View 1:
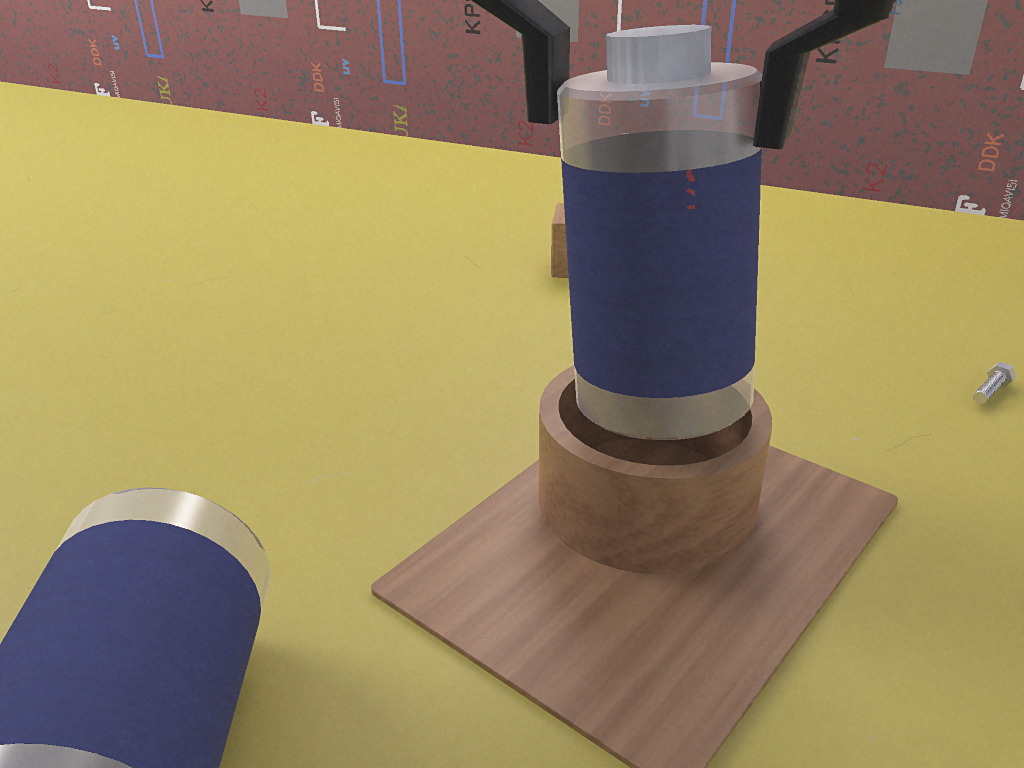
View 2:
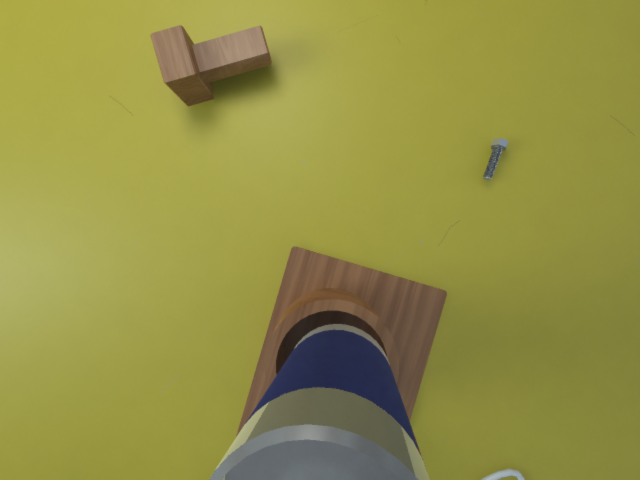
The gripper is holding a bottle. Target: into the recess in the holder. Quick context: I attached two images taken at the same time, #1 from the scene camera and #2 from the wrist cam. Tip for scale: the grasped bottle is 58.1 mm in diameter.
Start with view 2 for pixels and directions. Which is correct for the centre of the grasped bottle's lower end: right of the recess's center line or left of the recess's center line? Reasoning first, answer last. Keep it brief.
Leading end at [338, 375], recess at [331, 366]
Gap along the axis ≈ 5.7 mm
Pushed straight in, it lands at [338, 371]
Its miss has a component of 5.6 px right
Scale that way ≈ 1.72 px/mm
Offset = 5.6 / 1.72 = 3.3 mm
So: right
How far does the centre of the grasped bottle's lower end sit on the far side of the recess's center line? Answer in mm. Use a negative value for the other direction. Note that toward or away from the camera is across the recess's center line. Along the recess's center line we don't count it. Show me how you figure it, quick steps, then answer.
View 2: leading end at [338, 375], recess at [331, 366]
View 1: leading end at [663, 400], recess at [654, 408]
Let g be the gap along the axis, d the offset away from view 2's camera, and s the offset to the right in view 2
s ≈ 3.2 mm
In view 2 it looks 5.0 mm out along the axis: 0.4 g + 0.92 d - 0.02 s = 5.0
In view 1 it looks 2.9 mm out along the axis: 0.84 g - 0.54 d - 0.06 s = 2.9
Solving: g = 5.6 mm, d = 3.1 mm
So: +3.1
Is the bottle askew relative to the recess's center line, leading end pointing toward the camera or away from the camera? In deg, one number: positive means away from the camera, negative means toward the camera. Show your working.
Leading end at [338, 375]
50 mm back along its center line: [332, 426]
If it were straight, that would be at [347, 435]
The difference has a component of 9.8 px toward the camera
At about 2.57 px/mm, that's 9.8 / 2.57 = 3.8 mm
Its rear end leans asin(3.8 / 50) = 4° that way, so its leading end points away from the camera
So: +4
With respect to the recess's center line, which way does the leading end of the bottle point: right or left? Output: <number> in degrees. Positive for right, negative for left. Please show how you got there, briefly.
Leading end at [338, 375]
50 mm back along its center line: [332, 426]
If it were straight, that would be at [347, 435]
The difference has a component of 13.4 px left
At about 2.57 px/mm, that's 13.4 / 2.57 = 5.2 mm
Its rear end leans asin(5.2 / 50) = 6° that way, so its leading end points right
So: +6
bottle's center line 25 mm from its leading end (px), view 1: [662, 331]
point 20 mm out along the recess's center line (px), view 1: [658, 357]
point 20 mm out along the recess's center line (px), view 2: [333, 383]
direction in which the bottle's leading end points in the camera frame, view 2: [0.11, 0.06, 0.99]
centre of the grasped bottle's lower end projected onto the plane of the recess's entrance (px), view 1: [662, 414]
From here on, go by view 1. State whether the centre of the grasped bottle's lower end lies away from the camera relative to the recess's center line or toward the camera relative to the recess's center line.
toward
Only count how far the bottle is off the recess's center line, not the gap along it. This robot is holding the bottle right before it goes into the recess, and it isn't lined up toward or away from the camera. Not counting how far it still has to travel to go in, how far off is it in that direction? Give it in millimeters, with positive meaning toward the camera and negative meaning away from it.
+3.3 mm
